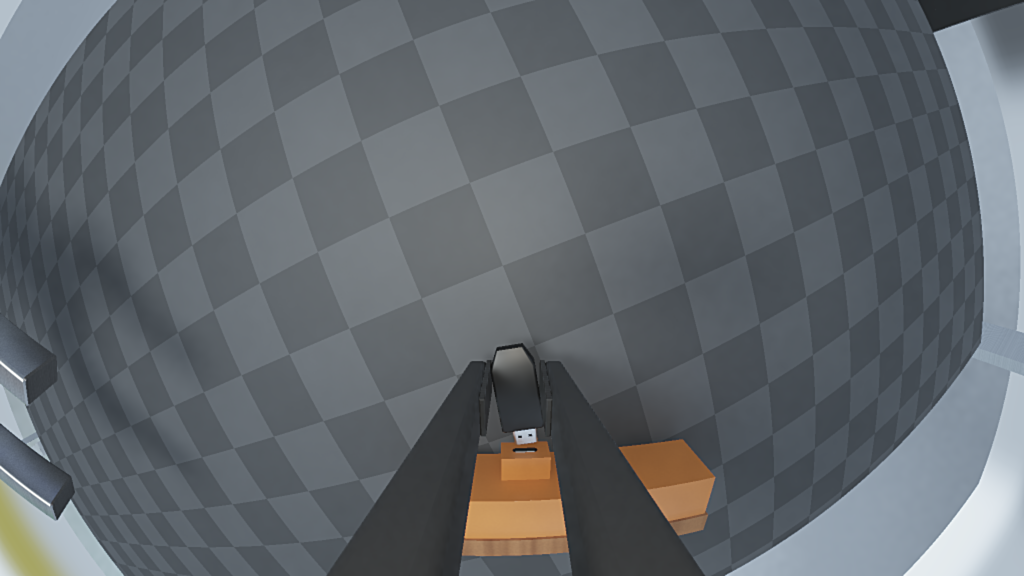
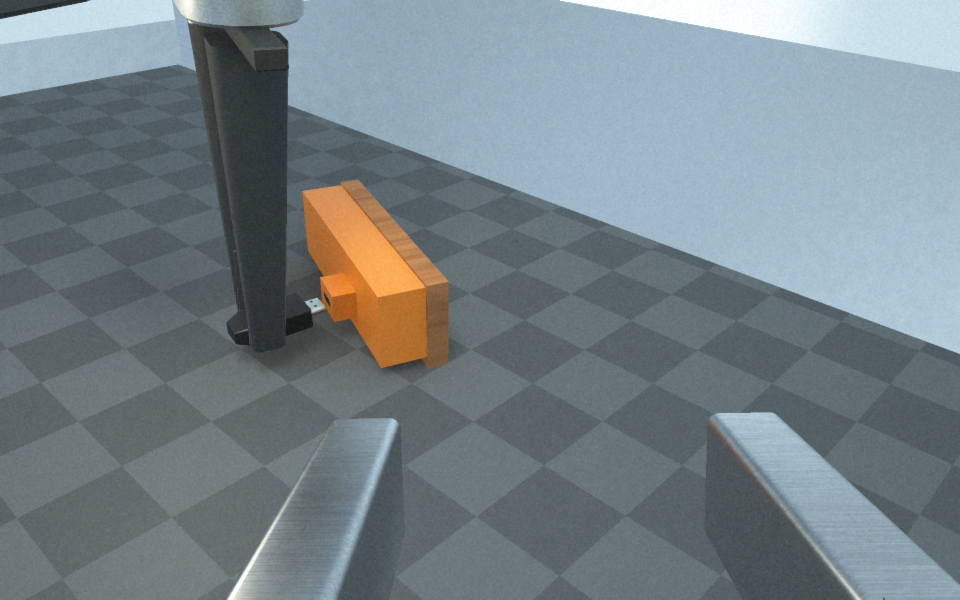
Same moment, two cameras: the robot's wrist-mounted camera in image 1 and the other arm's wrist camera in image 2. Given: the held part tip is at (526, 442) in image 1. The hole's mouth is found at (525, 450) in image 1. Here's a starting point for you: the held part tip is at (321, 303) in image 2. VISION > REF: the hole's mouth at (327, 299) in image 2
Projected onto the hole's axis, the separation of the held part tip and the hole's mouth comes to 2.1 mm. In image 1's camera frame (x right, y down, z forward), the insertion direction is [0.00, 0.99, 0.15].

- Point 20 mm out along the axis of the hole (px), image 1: (525, 399)
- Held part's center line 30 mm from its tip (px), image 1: (512, 363)
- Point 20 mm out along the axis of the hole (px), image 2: (275, 309)
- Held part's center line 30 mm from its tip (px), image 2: (246, 328)
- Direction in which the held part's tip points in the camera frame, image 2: [0.83, -0.30, 0.48]
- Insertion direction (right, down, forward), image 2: [0.91, -0.20, 0.38]
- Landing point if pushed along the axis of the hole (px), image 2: (326, 302)
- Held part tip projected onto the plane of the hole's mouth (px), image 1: (526, 447)
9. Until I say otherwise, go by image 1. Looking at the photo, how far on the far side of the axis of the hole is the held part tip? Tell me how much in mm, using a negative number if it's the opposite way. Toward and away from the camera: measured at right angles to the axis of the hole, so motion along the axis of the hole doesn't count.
2
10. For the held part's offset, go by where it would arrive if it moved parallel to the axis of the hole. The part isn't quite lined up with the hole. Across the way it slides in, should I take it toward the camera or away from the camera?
toward
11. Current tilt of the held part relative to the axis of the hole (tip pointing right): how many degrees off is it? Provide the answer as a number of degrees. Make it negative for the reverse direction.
9
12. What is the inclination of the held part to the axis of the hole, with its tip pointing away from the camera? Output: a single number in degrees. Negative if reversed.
-1
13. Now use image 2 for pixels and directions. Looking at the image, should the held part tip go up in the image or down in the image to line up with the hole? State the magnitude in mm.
Up, 1 mm
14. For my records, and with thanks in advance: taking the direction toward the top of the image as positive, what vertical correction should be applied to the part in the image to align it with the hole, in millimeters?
+1 mm
